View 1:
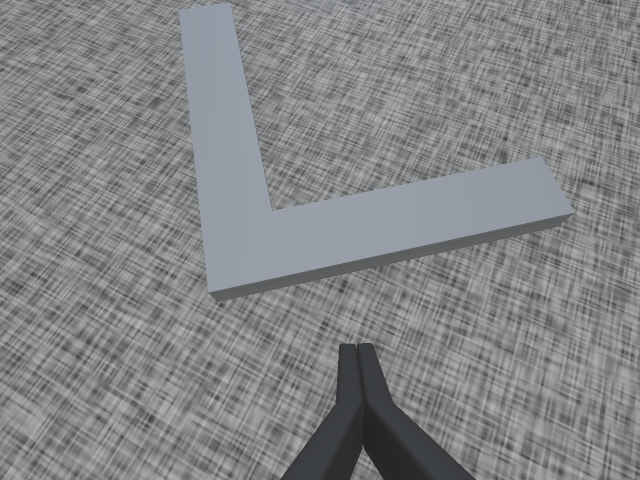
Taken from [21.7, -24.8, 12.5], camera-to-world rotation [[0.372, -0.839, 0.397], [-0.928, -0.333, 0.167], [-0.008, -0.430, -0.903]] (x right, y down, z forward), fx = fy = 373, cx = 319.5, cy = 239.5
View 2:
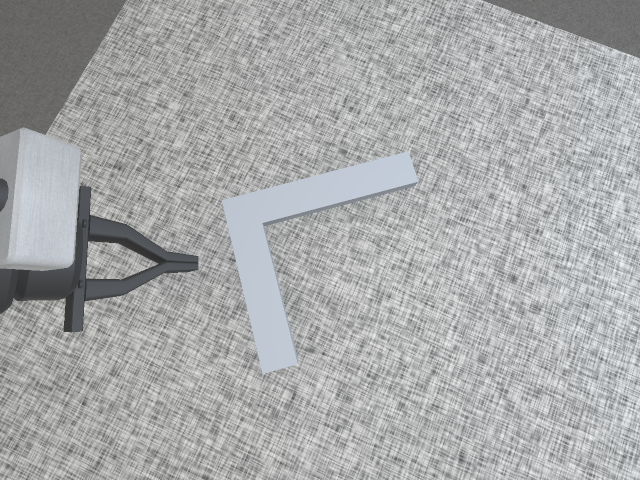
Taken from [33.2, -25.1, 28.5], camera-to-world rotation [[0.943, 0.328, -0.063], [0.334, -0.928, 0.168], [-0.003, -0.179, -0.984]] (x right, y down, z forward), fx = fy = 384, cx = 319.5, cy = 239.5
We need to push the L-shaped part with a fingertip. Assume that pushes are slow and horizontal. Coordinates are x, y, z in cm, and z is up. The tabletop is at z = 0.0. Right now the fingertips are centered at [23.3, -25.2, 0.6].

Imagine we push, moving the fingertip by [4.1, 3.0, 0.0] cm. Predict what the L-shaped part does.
It slides along with almost no turn.

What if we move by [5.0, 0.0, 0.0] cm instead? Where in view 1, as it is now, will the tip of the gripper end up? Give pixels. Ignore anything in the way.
[402, 228]

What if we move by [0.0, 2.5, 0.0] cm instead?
[279, 334]

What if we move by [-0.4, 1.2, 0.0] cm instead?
[314, 362]
